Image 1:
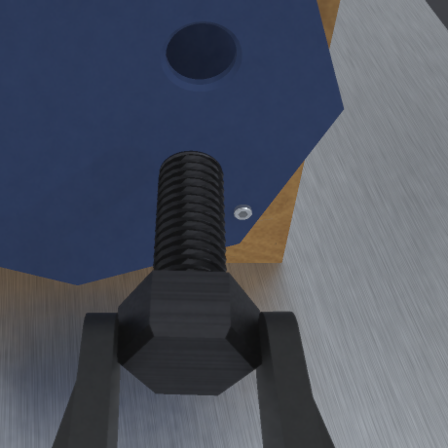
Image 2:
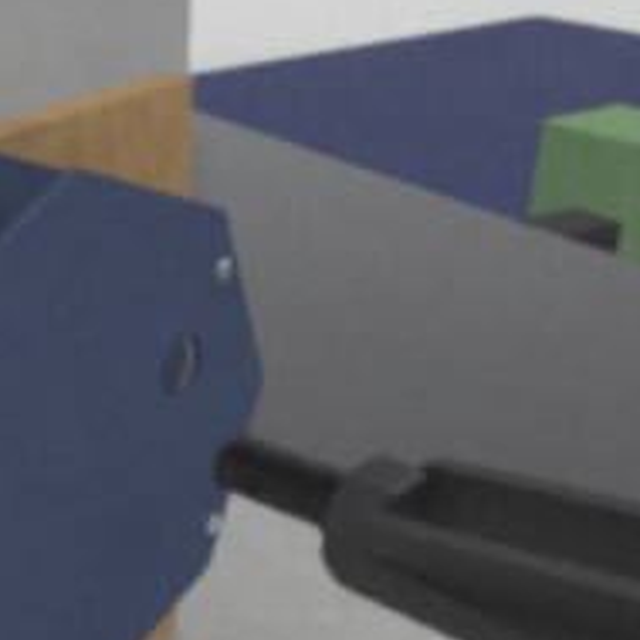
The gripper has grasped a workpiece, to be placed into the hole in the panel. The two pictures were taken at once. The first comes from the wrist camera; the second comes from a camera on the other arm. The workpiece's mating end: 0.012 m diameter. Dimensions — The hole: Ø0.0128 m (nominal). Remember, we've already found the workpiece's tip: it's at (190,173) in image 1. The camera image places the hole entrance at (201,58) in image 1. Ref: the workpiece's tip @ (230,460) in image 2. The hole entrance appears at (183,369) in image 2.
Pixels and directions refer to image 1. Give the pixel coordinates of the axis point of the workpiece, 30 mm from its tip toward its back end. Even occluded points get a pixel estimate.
(188,310)

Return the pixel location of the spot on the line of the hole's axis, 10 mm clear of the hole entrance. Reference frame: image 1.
(203,92)

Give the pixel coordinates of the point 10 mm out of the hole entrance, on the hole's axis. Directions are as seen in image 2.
(223,381)

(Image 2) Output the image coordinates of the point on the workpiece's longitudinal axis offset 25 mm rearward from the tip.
(334,501)

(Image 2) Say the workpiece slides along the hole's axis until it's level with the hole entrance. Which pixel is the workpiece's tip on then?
(175,440)

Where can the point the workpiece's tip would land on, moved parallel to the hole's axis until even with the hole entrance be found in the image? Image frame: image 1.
(188,123)

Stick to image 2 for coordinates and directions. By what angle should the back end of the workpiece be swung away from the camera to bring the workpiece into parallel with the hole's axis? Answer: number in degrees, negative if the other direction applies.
+1.7

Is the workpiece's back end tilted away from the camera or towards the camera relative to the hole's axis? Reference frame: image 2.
towards

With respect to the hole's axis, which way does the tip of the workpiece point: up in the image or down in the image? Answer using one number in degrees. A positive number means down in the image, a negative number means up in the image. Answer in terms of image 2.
-1.6

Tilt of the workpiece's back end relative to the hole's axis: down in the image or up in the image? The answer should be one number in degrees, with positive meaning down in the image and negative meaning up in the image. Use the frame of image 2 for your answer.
+1.6

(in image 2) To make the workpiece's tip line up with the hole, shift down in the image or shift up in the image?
up

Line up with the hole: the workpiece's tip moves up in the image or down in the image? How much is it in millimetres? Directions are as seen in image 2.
up, 14 mm

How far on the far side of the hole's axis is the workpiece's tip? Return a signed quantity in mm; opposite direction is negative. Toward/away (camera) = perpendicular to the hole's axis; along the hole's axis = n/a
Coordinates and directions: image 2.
+6

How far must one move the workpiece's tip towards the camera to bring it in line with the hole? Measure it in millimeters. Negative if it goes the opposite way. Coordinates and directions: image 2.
+6

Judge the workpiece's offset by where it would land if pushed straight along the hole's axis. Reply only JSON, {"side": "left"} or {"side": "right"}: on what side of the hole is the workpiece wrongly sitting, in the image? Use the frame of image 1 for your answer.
{"side": "left"}

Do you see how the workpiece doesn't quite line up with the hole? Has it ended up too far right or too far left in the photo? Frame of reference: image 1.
It's ended up too far left.
